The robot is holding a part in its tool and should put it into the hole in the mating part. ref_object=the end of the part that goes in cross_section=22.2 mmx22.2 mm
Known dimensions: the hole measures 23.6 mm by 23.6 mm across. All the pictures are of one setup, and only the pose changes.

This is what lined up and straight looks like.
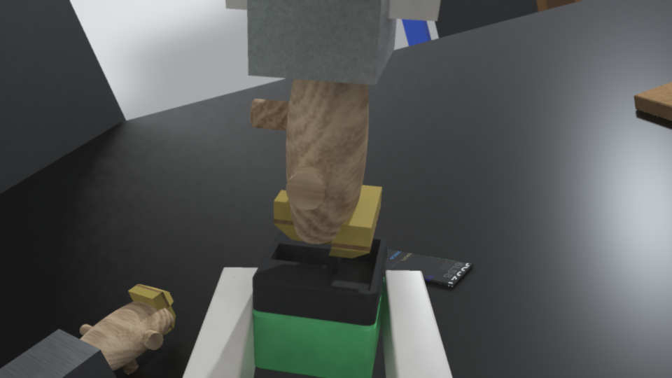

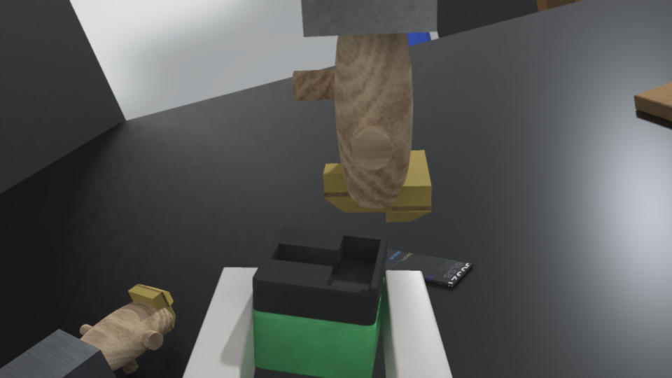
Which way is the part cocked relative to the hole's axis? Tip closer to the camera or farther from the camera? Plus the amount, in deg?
0 degrees
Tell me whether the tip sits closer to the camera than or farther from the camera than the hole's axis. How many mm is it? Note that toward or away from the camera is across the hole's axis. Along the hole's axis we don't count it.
1 mm farther
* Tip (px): (376,208)
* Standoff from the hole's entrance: 12 mm
